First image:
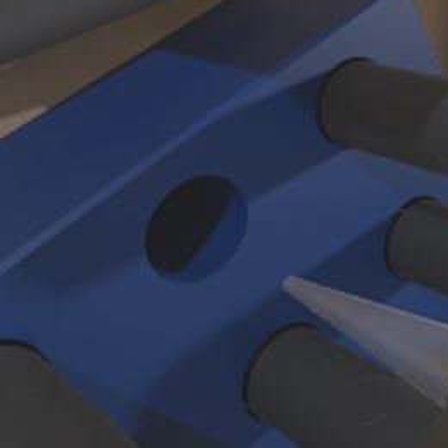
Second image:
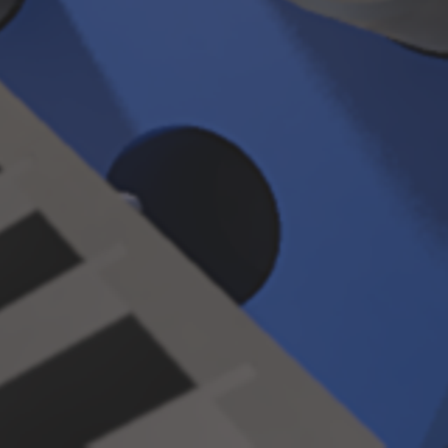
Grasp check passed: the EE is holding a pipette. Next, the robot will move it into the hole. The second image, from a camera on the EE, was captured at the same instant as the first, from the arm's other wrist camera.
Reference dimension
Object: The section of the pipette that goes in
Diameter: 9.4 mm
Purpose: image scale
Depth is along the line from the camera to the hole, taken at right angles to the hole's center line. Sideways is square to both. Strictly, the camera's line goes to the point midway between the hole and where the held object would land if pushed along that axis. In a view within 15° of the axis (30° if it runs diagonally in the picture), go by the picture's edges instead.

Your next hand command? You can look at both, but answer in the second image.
It's lined up and straight, so slide it straight in.

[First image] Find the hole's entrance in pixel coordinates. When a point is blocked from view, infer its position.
x=199, y=228

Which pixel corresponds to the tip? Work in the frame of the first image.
x=288, y=283

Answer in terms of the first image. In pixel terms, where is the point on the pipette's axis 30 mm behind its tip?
x=431, y=356

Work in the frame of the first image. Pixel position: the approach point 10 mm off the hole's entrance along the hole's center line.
x=232, y=245

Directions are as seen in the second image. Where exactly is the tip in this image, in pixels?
x=129, y=207

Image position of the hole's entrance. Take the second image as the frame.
x=187, y=218

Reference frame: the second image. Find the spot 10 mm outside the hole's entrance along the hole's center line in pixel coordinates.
x=154, y=223

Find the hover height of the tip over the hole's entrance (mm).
23 mm

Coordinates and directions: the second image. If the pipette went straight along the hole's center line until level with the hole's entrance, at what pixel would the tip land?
x=208, y=197

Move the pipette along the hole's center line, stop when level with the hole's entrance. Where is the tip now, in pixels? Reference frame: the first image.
x=206, y=242
